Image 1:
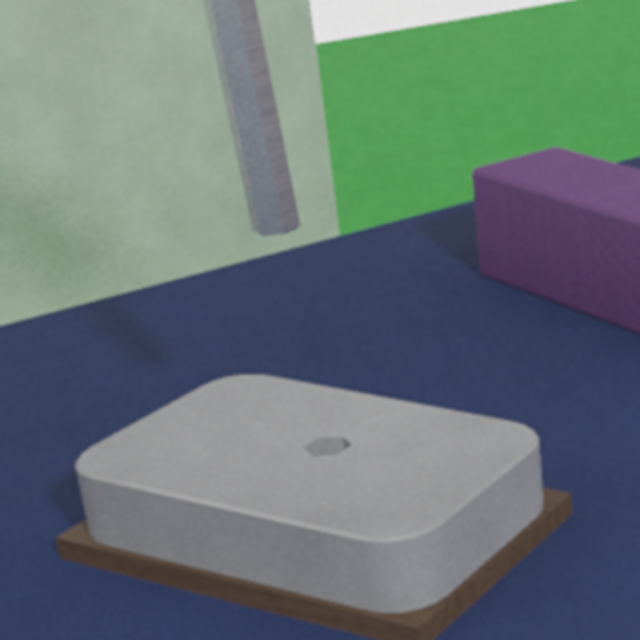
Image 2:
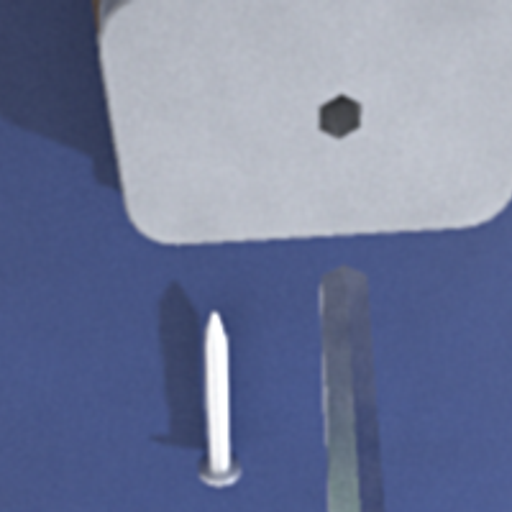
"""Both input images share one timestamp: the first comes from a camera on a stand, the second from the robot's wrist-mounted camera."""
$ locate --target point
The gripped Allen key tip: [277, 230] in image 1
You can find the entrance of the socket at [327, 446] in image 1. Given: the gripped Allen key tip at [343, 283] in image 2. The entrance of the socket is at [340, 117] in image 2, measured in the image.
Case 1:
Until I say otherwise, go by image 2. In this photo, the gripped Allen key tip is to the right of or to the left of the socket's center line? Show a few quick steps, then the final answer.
Tip at [343, 283], socket at [340, 117]
Gap along the axis ≈ 42.7 mm
Pushed straight in, it lands at [318, 122]
Its miss has a component of 22.2 px to the left
Scale that way ≈ 5.5 px/mm
Offset = 22.2 / 5.5 = 4.0 mm
Answer: Left
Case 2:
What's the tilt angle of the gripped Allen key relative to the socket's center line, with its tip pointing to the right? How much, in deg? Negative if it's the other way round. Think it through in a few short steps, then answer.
Tip at [343, 283]
30 mm back along its center line: [351, 429]
If it were straight, that would be at [364, 426]
The difference has a component of 13.8 px to the left
At about 6.89 px/mm, that's 13.8 / 6.89 = 2.0 mm
Its tail end leans asin(2.0 / 30) = 4° that way, so its tip points to the right
Answer: 4
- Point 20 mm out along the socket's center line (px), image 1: [314, 348]
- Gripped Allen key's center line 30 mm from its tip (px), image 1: [242, 62]
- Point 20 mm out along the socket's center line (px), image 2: [352, 187]
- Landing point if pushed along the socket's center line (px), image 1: [307, 444]
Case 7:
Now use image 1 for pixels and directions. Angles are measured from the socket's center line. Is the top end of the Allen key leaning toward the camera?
No
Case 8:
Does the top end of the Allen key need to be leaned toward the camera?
Yes
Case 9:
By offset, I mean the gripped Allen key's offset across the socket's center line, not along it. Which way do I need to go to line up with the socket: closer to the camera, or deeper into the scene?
Closer to the camera.
